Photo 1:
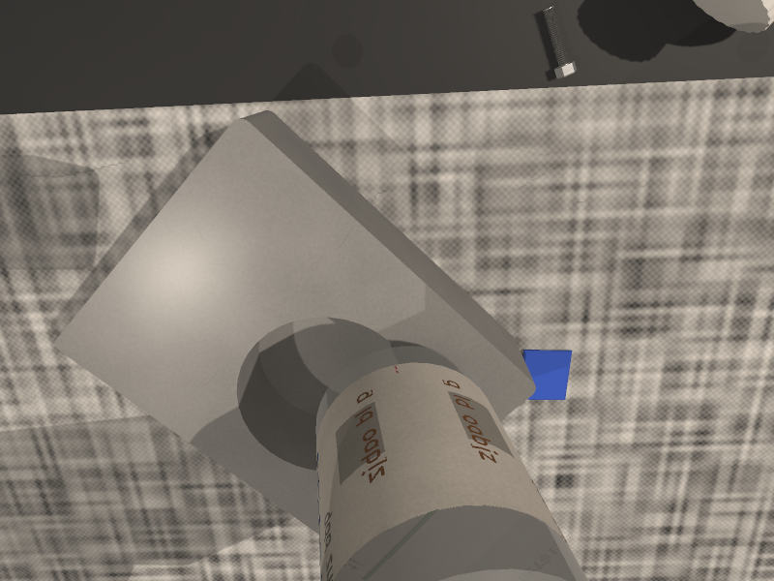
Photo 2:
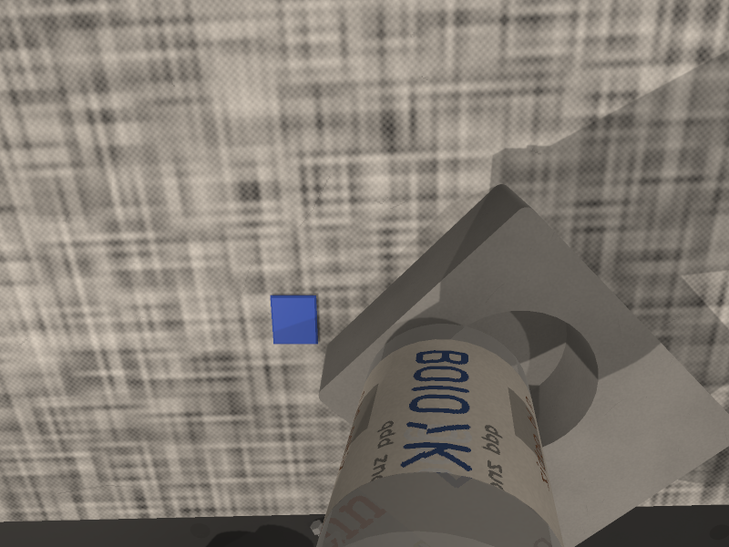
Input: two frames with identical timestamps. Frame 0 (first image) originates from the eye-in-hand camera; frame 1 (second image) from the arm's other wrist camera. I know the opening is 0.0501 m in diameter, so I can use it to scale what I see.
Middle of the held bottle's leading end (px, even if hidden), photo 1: (401, 417)
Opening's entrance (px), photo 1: (326, 399)
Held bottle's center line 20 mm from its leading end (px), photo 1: (414, 467)
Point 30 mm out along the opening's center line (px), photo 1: (311, 472)
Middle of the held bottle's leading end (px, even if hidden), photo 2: (445, 392)
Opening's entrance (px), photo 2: (512, 386)
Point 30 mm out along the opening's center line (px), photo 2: (543, 457)
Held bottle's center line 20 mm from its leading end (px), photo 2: (443, 438)
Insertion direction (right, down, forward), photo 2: [0.01, -0.37, 0.93]
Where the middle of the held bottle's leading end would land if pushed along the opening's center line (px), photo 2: (442, 380)
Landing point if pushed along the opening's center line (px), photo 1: (400, 405)
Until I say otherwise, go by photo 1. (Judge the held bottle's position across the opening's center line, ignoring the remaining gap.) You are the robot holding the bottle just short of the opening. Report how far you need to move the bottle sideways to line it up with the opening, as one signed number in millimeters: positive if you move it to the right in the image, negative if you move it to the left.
-20.7 mm
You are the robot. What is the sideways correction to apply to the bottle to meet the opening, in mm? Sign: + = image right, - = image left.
-20.7 mm
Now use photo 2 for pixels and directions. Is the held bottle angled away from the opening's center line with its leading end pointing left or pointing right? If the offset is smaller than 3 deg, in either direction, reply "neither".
Right
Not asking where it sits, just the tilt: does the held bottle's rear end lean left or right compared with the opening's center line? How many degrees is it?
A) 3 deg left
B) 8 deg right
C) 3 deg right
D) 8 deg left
D
